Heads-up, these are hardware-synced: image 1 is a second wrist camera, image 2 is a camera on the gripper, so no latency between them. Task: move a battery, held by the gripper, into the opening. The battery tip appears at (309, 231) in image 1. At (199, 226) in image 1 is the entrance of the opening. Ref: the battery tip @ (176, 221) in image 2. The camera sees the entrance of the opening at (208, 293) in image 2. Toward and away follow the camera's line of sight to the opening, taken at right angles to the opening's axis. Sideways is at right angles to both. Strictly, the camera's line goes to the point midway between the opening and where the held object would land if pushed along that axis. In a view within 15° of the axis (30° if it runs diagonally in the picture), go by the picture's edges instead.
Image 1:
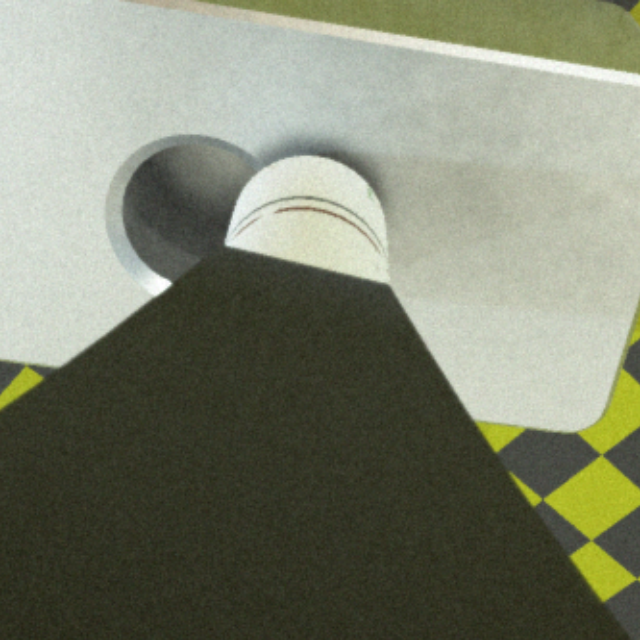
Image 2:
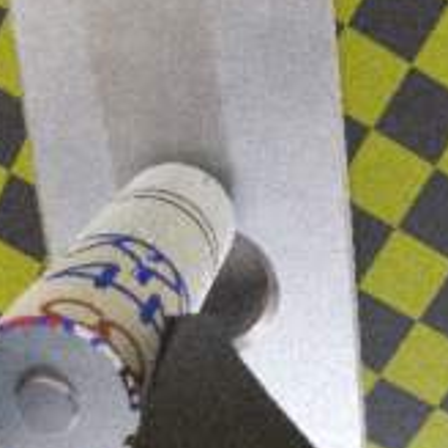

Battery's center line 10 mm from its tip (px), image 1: (306, 257)
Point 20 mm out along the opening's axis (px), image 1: (176, 290)
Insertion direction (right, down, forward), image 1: [-0.02, -0.58, 0.81]
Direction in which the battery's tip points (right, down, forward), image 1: [-0.04, -0.52, 0.85]
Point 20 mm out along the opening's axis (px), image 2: (195, 337)
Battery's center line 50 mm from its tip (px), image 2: (97, 333)
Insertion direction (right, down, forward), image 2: [0.04, -0.38, 0.93]
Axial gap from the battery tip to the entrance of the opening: 4.1 mm
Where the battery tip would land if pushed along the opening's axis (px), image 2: (179, 214)
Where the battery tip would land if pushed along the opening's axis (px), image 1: (311, 219)
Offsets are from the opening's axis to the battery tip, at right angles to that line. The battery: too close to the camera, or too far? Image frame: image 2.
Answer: Too close
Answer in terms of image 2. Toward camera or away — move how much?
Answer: 12.4 mm away from the camera.
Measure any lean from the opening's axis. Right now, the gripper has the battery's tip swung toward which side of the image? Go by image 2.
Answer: Right
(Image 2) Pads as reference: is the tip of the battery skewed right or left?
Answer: Right
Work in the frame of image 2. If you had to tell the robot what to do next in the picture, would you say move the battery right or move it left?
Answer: I'd say move it right.
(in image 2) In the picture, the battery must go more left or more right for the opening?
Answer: More right
